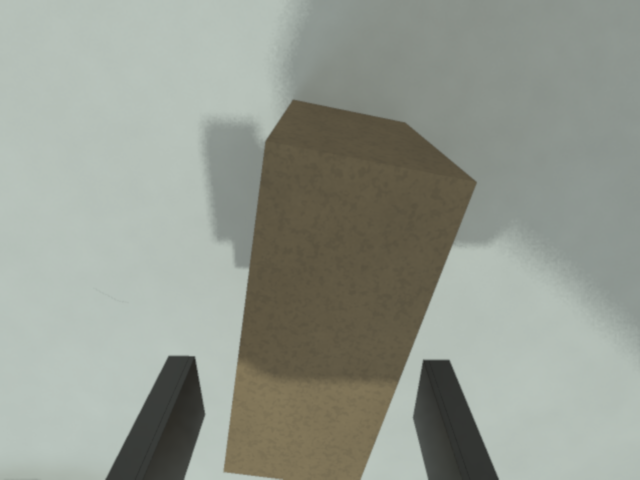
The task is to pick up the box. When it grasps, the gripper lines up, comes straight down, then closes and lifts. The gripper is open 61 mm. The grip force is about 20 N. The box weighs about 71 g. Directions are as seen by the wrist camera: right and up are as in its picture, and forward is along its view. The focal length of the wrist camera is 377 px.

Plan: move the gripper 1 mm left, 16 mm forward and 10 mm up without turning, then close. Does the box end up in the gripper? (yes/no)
yes

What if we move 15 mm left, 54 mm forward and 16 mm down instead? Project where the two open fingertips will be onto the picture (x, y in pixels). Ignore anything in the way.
(205, 374) and (348, 376)

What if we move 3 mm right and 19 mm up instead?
(212, 316) and (429, 320)

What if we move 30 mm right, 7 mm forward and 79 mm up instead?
(306, 114) and (509, 117)

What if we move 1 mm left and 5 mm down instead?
(198, 403) and (414, 406)

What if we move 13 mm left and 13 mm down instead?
(153, 430) and (370, 433)
